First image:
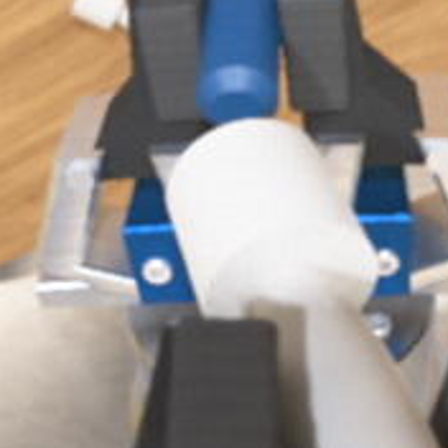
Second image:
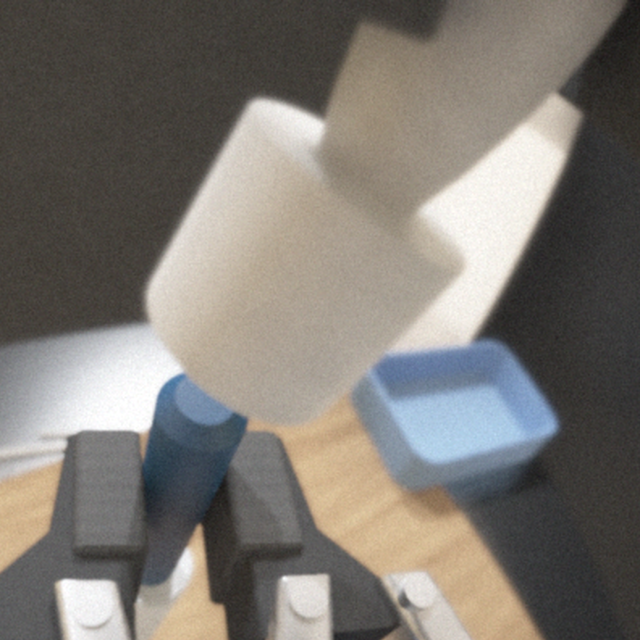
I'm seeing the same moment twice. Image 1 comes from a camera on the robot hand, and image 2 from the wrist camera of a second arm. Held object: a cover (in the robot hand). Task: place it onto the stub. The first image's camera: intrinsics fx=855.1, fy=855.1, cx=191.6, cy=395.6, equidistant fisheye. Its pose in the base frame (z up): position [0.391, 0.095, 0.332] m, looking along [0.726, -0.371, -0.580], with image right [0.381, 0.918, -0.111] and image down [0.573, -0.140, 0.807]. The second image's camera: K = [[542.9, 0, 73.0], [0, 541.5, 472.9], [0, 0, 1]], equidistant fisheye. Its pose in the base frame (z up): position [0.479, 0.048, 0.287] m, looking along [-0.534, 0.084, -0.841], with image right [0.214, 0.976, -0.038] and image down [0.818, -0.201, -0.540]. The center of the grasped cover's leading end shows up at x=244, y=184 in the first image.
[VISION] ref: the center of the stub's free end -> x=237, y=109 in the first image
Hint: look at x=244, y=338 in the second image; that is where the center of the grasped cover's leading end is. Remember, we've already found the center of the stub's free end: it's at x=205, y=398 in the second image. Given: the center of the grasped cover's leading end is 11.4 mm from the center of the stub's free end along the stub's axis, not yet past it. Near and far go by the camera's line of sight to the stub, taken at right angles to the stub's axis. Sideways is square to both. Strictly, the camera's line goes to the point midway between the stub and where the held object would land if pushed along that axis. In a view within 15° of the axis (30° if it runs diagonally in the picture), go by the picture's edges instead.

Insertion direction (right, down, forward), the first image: [0.08, -0.86, 0.50]
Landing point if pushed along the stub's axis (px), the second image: x=218, y=411
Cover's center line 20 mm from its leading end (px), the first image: x=299, y=308
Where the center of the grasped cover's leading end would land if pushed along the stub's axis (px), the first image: x=248, y=119
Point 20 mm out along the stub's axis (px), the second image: x=250, y=249
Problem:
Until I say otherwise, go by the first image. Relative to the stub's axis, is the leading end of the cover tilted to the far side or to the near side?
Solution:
Far side
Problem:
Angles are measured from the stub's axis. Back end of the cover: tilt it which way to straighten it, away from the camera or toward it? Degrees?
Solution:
Away from the camera, 7.3°
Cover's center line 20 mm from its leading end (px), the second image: x=384, y=152
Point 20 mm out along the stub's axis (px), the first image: x=229, y=231
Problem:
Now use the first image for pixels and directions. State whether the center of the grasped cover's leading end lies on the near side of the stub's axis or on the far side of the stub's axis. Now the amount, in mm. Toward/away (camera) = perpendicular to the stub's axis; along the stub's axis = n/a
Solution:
1.4 mm to the far side
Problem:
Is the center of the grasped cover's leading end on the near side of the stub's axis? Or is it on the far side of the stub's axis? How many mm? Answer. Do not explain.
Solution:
1.4 mm to the far side
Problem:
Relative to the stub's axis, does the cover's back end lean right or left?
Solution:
Right
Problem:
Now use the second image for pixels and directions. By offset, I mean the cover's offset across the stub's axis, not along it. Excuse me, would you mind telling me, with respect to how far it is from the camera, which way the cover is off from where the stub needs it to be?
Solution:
Too near the camera
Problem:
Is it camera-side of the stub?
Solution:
Yes.
